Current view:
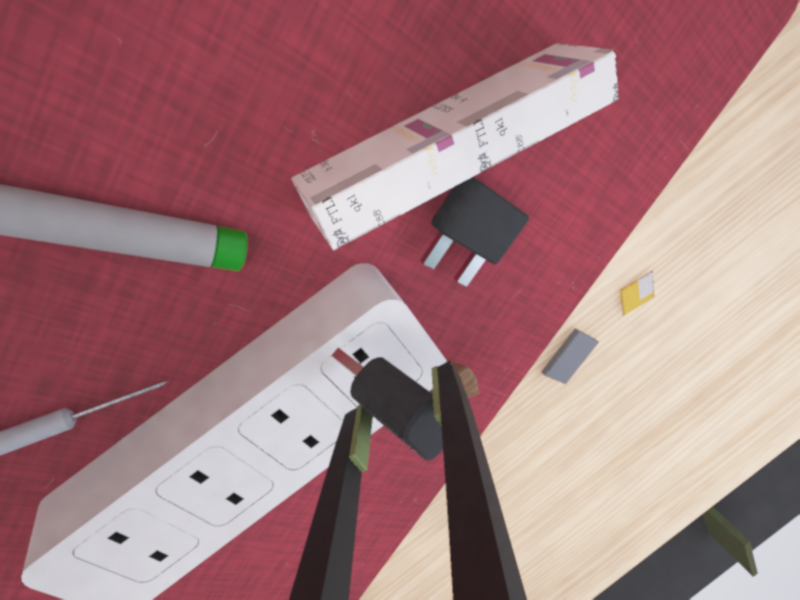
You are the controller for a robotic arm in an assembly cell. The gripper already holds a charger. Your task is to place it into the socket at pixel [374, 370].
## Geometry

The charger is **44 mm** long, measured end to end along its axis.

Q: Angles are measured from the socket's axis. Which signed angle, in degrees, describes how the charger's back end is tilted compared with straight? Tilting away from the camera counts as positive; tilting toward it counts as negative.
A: +16°
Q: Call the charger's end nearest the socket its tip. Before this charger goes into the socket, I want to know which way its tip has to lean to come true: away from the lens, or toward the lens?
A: Away from the lens
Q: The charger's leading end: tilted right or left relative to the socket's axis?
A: left
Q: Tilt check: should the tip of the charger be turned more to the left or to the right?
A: right
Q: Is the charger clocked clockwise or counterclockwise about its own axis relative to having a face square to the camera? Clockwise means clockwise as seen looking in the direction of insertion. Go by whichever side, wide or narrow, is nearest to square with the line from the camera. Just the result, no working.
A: clockwise
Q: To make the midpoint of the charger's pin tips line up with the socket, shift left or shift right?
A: right
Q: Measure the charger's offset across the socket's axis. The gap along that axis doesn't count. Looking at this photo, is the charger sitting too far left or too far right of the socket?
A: It's sitting too far left.
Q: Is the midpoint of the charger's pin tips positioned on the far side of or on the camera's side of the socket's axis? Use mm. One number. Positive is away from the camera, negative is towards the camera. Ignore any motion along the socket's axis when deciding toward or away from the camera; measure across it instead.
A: -18.8
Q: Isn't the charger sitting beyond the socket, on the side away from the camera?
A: No
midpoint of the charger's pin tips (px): (348, 365)
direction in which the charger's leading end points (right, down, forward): [-0.72, -0.46, 0.53]
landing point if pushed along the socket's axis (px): (340, 349)
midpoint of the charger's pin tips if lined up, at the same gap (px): (383, 386)
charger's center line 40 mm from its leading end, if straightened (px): (384, 437)
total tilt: 26 degrees
